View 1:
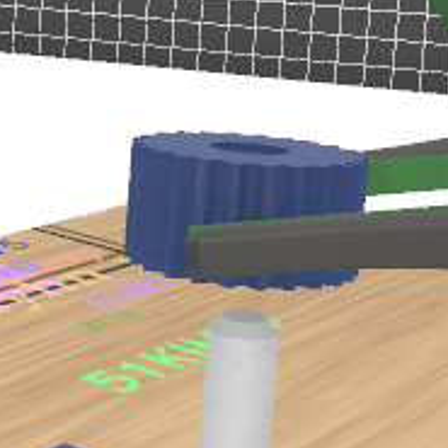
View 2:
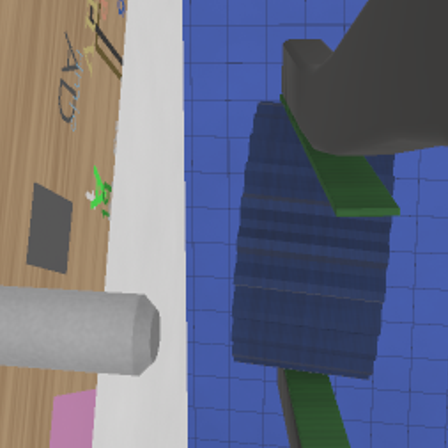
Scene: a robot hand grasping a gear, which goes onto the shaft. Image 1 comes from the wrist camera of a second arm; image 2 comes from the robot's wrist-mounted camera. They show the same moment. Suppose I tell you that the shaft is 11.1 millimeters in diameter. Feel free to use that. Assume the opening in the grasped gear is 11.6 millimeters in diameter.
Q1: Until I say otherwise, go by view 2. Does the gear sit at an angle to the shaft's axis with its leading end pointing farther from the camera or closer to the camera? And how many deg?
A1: Closer, 2°
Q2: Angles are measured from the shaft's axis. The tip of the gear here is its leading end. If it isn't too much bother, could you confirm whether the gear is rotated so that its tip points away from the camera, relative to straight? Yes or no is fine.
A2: No
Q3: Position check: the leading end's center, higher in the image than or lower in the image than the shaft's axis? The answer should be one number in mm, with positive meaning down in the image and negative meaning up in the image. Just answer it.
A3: -14.7
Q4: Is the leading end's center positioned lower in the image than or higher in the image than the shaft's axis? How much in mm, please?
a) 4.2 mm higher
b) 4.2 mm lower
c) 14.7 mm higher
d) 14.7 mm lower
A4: c
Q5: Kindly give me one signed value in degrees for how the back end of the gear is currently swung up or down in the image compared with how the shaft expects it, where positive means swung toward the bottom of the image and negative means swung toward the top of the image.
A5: +4°
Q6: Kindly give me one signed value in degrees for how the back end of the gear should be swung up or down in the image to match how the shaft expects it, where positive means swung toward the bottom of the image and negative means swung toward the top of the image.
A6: -4°
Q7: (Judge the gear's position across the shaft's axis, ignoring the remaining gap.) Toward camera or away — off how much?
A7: 6.6 mm toward the camera.
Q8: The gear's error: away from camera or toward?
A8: Toward the camera.
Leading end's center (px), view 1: [240, 263]
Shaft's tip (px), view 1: [244, 315]
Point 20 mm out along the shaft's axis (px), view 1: [254, 190]
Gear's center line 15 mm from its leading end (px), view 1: [248, 159]
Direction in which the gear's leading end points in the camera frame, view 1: [-0.07, 0.99, 0.10]
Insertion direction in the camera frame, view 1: [-0.06, 0.98, 0.17]
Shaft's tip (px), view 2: [155, 335]
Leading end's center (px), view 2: [248, 229]
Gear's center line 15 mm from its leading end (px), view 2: [365, 242]
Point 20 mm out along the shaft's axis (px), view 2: [301, 345]
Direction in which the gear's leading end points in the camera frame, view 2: [-0.98, -0.09, 0.17]
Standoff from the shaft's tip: 12.9 mm
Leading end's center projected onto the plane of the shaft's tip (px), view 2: [151, 225]
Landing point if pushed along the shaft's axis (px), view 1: [233, 349]
